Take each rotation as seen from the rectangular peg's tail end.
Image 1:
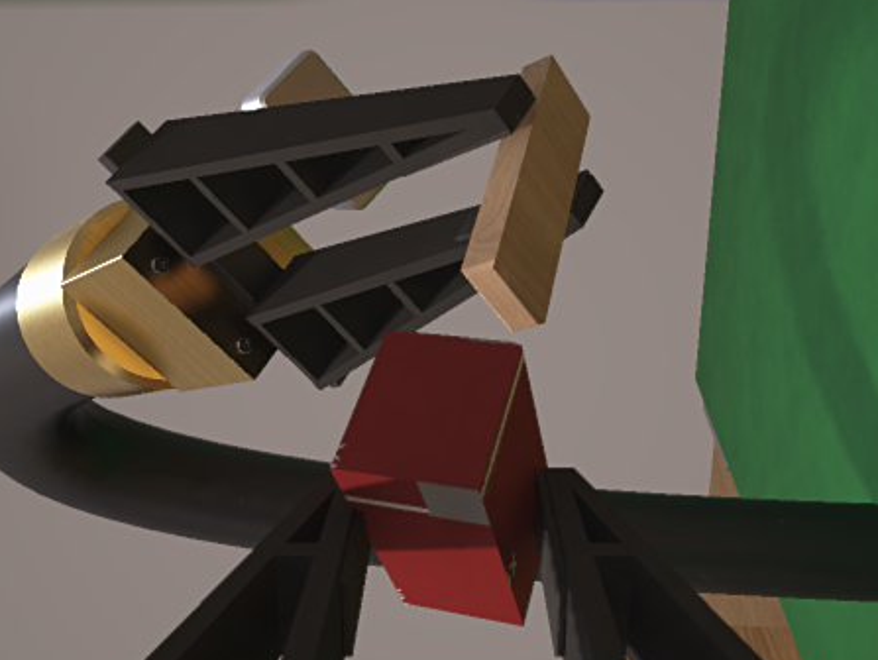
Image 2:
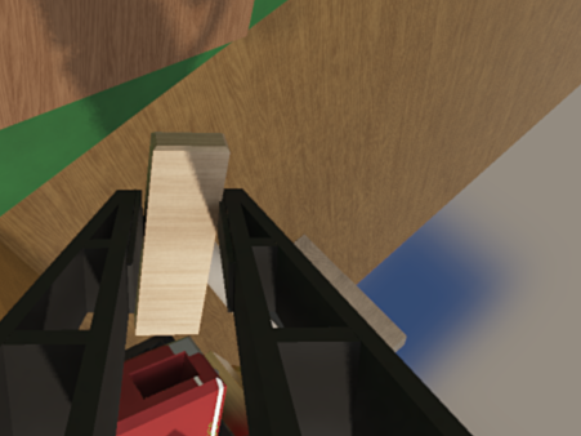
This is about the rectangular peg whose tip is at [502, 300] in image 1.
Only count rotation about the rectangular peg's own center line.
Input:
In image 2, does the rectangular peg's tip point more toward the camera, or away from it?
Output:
away
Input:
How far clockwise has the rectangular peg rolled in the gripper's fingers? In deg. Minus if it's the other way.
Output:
-6
